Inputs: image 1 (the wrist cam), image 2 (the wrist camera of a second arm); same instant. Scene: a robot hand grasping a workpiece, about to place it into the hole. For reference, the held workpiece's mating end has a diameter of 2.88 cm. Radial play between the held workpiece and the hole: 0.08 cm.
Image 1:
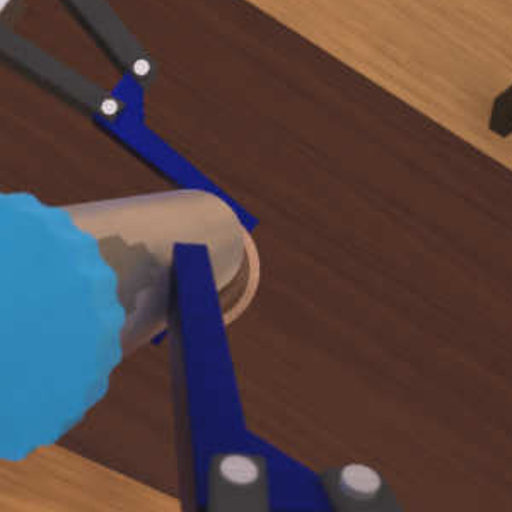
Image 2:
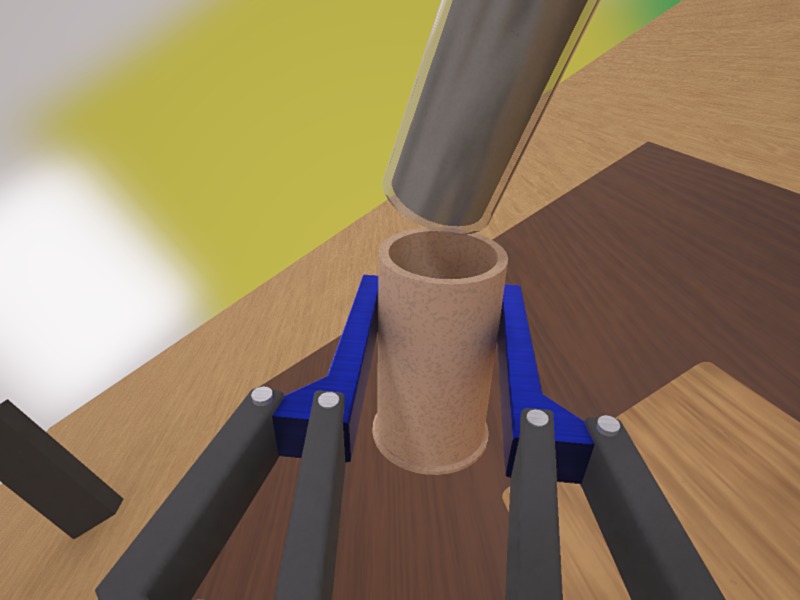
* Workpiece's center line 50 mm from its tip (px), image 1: (142, 262)
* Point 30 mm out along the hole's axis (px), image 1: (211, 268)

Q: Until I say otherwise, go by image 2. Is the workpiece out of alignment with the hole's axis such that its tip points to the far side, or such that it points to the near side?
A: Far side

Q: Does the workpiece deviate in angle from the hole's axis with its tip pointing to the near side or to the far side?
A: Far side

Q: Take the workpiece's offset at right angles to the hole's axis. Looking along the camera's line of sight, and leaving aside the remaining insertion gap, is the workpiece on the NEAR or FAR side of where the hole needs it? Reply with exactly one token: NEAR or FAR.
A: NEAR

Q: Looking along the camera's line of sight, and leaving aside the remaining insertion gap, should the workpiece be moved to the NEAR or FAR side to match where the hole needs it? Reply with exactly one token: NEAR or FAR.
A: FAR
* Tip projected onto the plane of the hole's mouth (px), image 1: (181, 245)

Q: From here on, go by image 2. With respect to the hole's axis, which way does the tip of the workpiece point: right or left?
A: Left
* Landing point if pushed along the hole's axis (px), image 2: (432, 264)
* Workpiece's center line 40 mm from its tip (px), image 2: (500, 43)
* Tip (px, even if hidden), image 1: (189, 243)

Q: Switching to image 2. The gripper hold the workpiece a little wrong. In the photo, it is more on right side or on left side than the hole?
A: Left side
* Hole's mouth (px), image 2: (443, 253)
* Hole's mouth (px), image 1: (195, 269)
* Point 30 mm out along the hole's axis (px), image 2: (450, 145)
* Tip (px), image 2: (436, 200)

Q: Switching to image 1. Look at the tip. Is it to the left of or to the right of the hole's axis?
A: Left

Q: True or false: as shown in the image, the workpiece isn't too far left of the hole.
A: False
